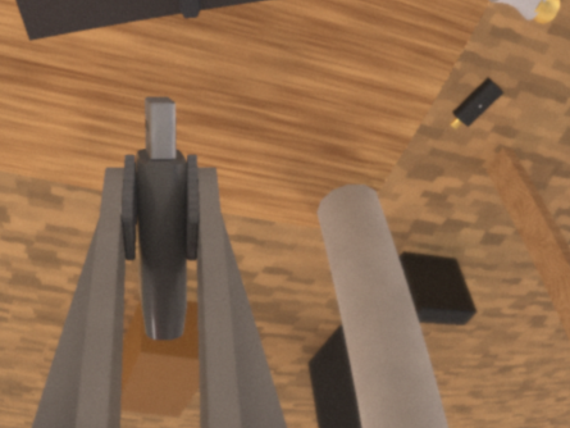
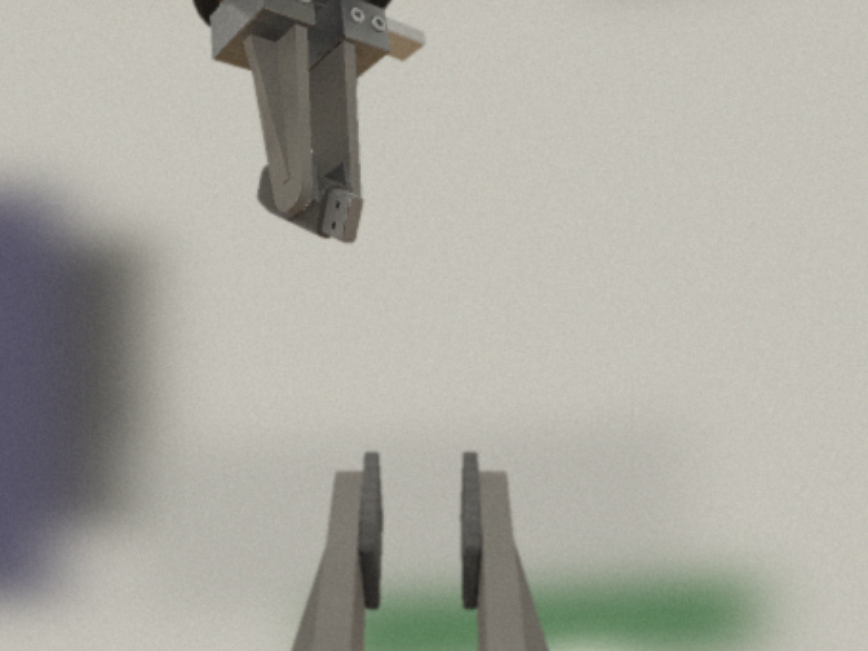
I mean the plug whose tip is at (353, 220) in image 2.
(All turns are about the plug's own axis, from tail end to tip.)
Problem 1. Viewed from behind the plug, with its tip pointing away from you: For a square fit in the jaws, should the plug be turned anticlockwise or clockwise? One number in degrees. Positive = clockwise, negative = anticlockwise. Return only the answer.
-6
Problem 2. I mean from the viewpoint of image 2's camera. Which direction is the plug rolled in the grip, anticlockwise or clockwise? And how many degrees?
Anticlockwise, 6°
